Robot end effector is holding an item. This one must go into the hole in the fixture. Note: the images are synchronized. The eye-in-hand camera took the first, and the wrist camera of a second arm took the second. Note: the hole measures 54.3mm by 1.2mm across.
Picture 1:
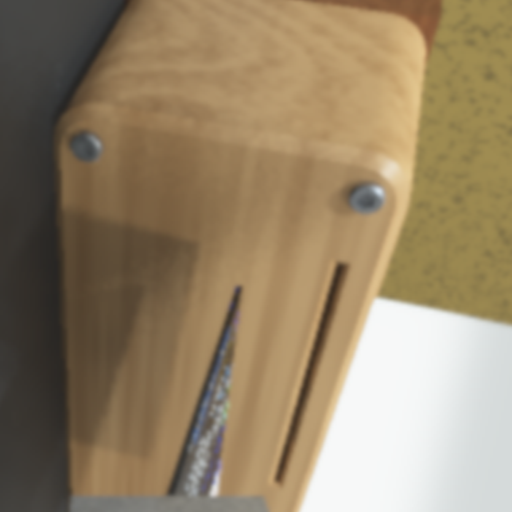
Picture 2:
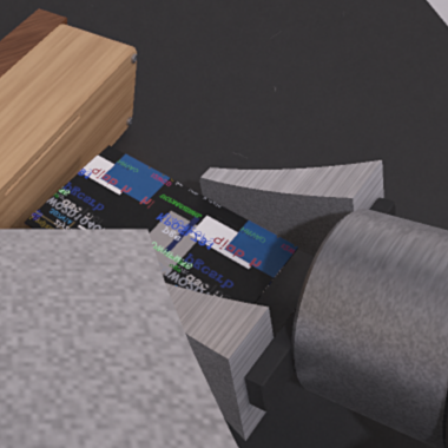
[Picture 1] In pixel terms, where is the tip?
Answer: (222, 426)
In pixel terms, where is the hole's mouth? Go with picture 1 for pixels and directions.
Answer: (302, 391)
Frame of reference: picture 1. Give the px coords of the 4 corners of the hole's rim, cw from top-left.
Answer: (333, 270), (342, 272), (279, 482), (273, 480)
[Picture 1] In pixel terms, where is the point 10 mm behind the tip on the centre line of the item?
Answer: (209, 470)
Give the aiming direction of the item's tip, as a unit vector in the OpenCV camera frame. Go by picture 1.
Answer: [0.29, -0.64, 0.71]
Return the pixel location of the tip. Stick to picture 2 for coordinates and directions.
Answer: (68, 182)
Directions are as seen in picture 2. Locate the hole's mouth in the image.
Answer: (44, 152)
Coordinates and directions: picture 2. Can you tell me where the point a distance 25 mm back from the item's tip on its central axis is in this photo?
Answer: (118, 211)
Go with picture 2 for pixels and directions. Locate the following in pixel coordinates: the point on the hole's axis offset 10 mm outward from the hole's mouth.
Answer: (65, 161)
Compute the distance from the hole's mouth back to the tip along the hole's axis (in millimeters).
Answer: 11.0 mm
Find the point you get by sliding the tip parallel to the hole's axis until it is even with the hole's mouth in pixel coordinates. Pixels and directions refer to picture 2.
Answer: (45, 172)
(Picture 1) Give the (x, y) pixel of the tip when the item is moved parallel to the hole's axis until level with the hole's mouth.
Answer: (235, 377)
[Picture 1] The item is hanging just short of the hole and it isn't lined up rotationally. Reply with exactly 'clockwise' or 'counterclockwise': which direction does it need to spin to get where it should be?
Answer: clockwise
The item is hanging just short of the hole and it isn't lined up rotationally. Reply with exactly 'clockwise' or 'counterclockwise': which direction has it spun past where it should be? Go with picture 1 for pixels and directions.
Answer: counterclockwise
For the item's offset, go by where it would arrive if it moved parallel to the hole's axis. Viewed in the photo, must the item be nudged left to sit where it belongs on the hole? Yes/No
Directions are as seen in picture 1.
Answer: No
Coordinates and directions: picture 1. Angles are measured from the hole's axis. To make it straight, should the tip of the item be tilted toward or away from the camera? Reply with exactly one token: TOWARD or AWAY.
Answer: TOWARD
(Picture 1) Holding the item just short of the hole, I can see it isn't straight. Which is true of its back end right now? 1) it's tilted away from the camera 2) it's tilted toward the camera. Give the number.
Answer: 2
